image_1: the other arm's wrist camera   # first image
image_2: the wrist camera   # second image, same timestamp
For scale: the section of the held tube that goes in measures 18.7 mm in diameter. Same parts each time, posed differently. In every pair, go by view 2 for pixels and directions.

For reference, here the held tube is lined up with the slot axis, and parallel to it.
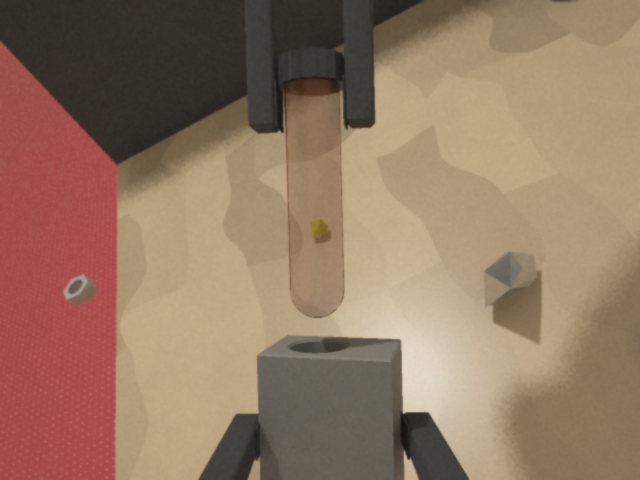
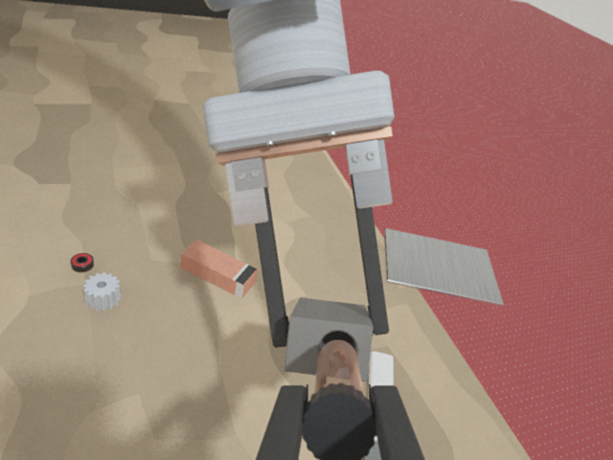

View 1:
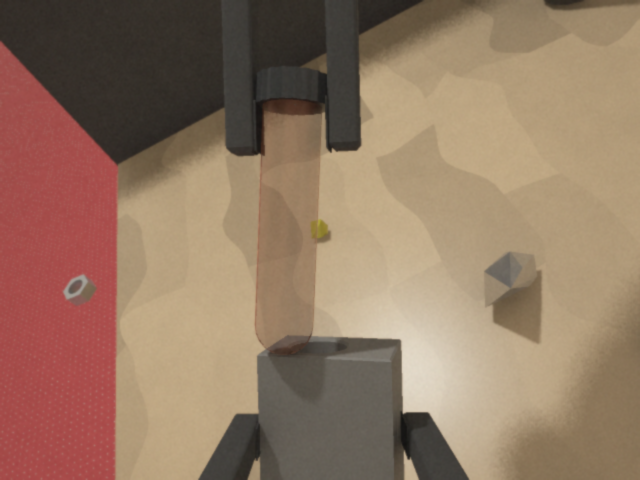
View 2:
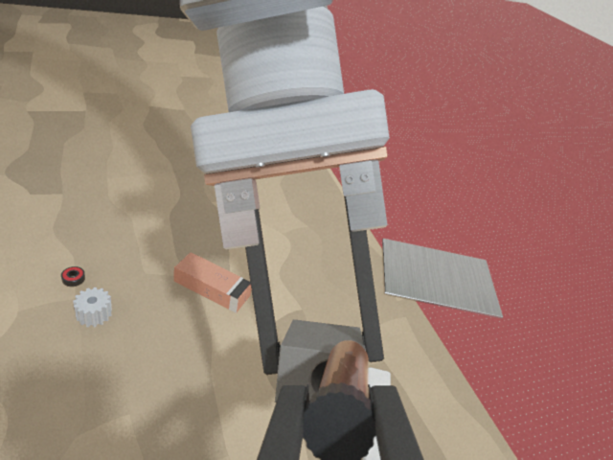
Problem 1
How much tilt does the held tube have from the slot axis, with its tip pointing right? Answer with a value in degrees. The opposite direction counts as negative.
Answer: 4
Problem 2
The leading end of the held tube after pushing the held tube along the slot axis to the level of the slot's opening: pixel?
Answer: [349, 355]

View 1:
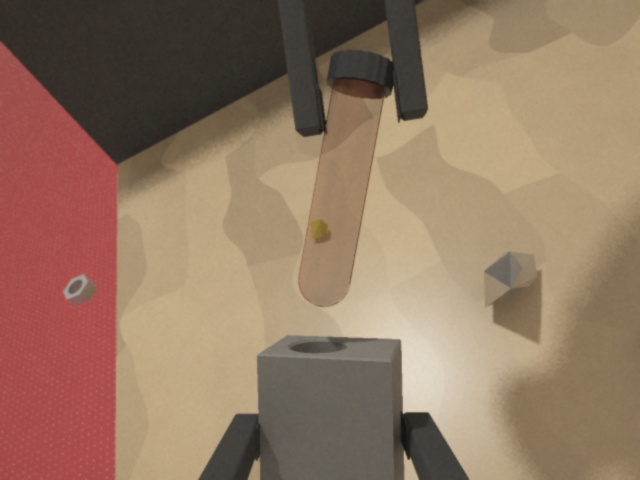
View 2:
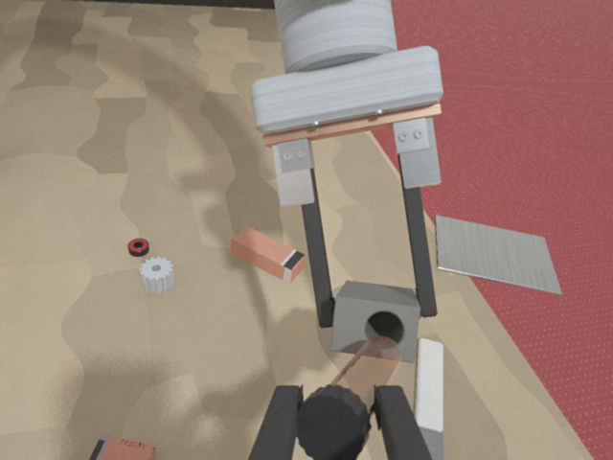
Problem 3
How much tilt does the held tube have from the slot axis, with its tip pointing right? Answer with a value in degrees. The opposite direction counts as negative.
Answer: 12
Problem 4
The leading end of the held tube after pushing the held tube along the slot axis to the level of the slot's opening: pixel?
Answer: [385, 344]

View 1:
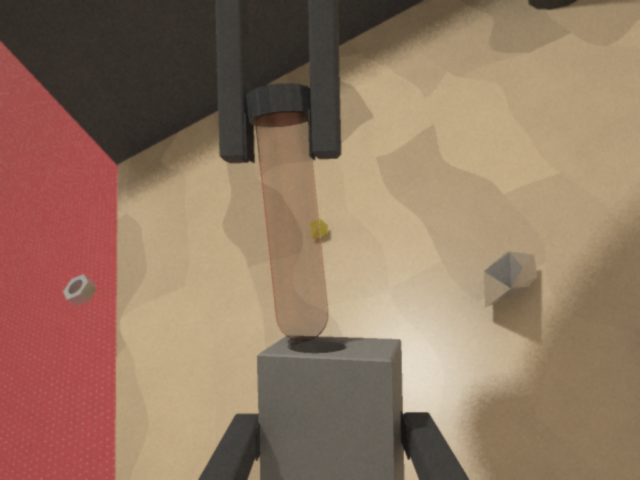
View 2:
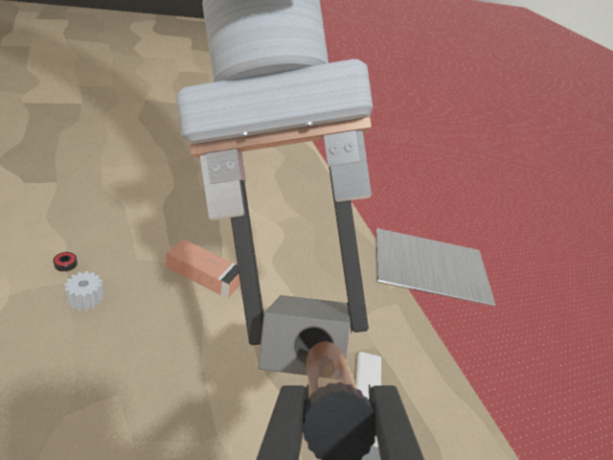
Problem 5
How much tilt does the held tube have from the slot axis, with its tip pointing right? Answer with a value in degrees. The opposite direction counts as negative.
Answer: -5
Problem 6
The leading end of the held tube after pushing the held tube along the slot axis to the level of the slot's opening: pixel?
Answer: [324, 356]

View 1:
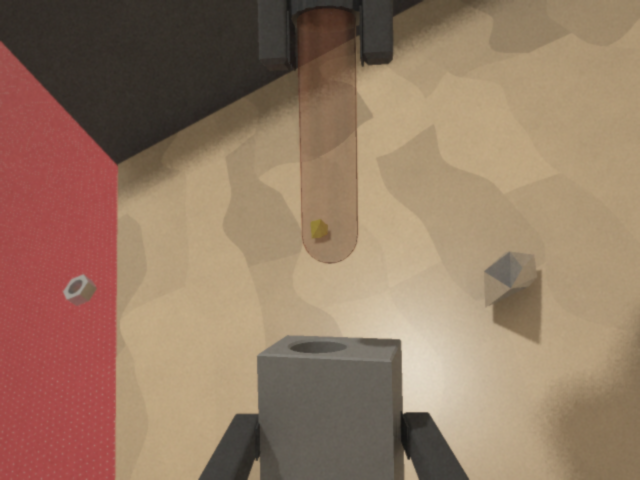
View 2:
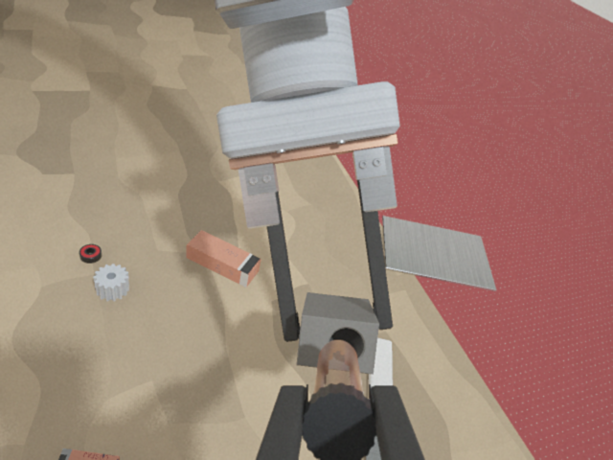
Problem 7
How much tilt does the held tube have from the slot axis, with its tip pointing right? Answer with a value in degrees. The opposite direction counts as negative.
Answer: 1
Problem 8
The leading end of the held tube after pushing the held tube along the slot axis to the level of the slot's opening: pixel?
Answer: [336, 338]
